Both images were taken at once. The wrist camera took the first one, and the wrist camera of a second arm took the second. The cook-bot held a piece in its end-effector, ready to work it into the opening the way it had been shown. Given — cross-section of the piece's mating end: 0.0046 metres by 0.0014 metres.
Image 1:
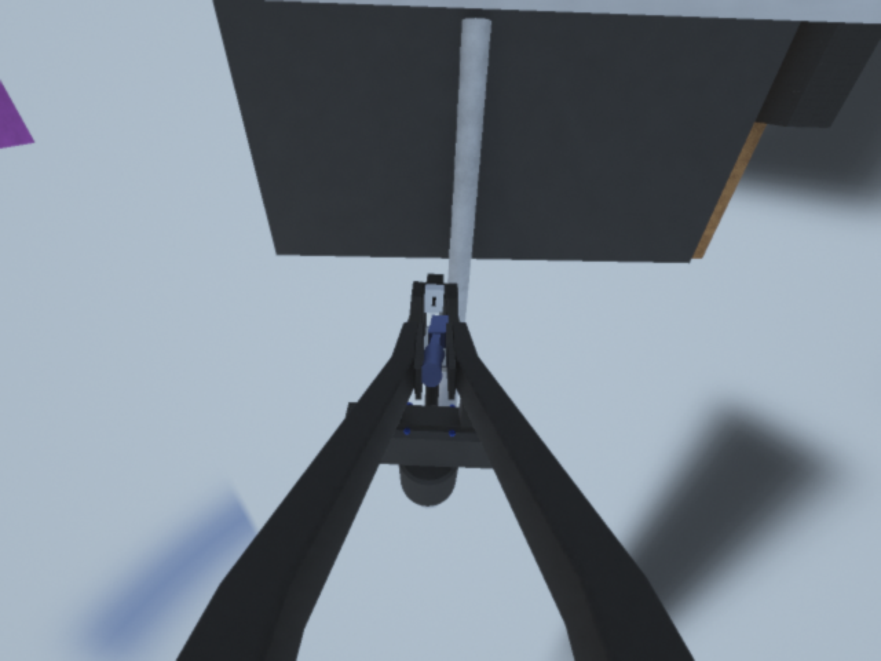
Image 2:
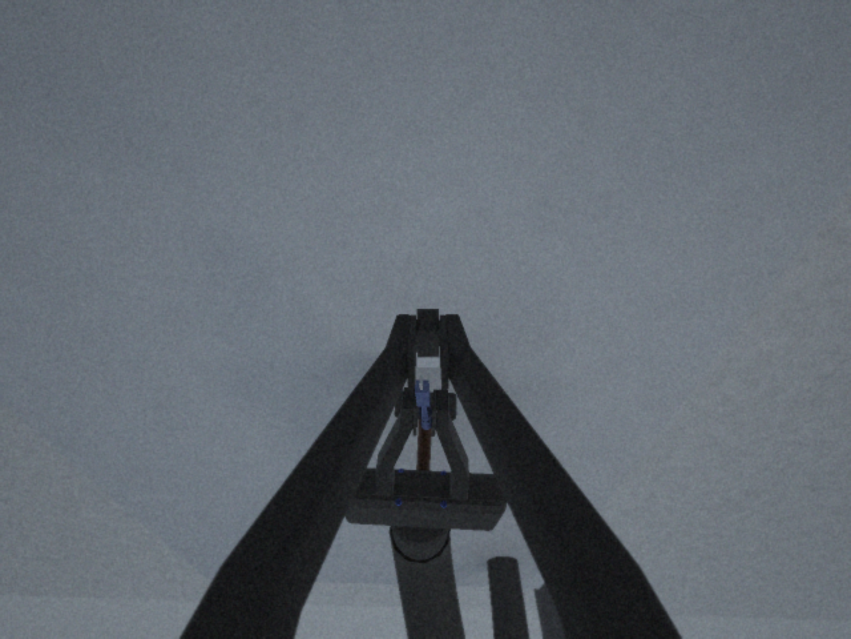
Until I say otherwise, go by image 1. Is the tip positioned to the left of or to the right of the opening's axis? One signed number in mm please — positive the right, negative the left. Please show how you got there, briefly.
Tip at (441, 316), opening at (433, 301)
Gap along the axis ≈ 20.3 mm
Pushed straight in, it lands at (441, 297)
Its miss has a component of 7.4 px to the right
Scale that way ≈ 2.16 px/mm
Offset = 7.4 / 2.16 = 3.4 mm
Answer: 3.4
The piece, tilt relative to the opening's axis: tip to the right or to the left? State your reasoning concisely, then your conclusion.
Tip at (441, 316)
30 mm back along its center line: (434, 355)
If it were straight, that would be at (439, 355)
The difference has a component of 5.6 px to the left
At about 2.96 px/mm, that's 5.6 / 2.96 = 1.9 mm
Its back end leans asin(1.9 / 30) = 4° that way, so its tip points to the right
Answer: Right
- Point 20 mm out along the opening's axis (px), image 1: (432, 320)
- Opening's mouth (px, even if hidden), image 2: (428, 356)
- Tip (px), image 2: (420, 379)
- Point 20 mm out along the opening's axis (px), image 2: (428, 382)
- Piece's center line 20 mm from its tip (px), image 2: (424, 401)
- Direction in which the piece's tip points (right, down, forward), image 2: [-0.07, -0.70, -0.71]
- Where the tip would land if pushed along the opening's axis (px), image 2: (419, 352)
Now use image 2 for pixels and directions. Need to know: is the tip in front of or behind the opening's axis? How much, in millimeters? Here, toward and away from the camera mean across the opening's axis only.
2.3 mm behind
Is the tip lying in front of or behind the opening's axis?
Behind
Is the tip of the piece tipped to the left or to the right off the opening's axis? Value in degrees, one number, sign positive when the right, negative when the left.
-4
